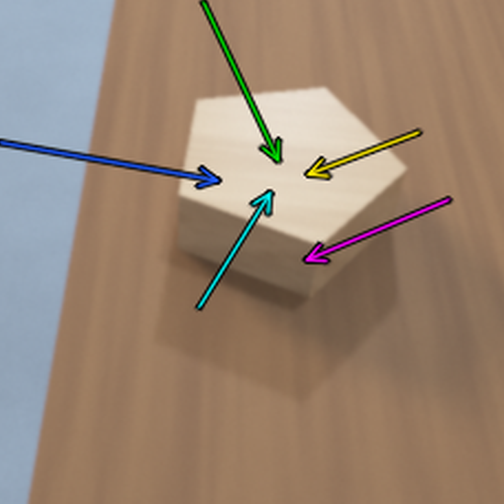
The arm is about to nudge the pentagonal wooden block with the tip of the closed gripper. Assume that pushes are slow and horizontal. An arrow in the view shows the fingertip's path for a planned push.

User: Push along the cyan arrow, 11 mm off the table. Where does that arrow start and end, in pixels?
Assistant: From (199, 307) to (269, 193)

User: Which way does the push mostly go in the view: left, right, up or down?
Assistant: up

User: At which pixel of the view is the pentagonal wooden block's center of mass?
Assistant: (281, 182)

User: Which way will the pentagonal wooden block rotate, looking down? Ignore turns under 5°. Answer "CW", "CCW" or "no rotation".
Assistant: no rotation
